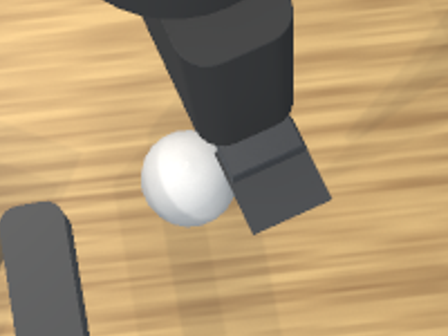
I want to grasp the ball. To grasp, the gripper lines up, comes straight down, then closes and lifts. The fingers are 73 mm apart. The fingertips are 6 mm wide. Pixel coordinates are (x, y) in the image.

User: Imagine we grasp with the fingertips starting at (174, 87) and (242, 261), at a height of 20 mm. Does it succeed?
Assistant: Yes
